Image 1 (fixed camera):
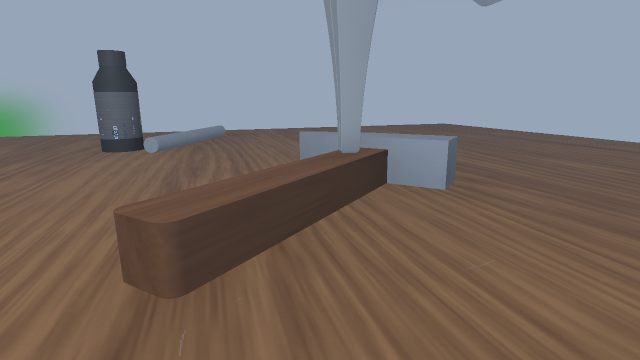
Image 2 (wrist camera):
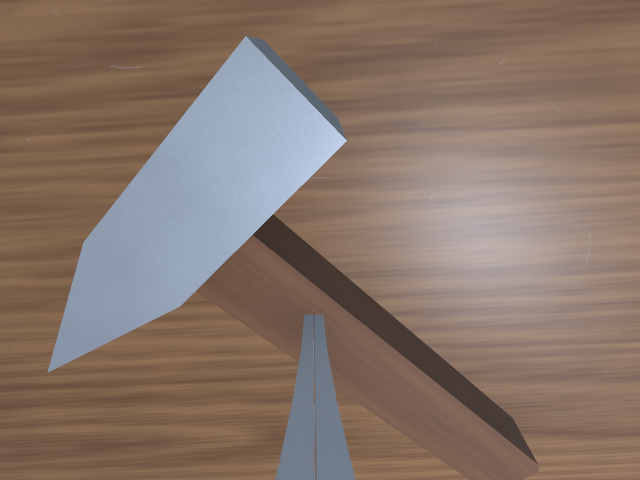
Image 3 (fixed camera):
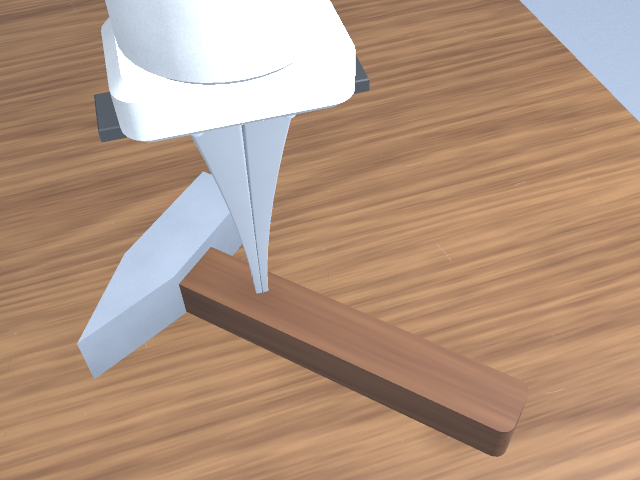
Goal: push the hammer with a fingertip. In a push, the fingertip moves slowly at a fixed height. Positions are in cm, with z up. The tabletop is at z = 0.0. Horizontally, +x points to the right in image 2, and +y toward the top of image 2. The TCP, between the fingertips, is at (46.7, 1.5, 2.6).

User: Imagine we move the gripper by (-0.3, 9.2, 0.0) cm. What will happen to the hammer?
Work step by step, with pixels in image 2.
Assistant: The push goes from (313, 325) to (296, 2).
In image 2, it goes mostly up.
The center of mass is at (214, 226). Projected to the push's height, it's at (206, 241).
The push's line passes right of the center of mass.
Pushing up, right of the center of mass, turns it counterclockwise.
Answer: It slides, and turns counterclockwise by about 20° (seen from above).
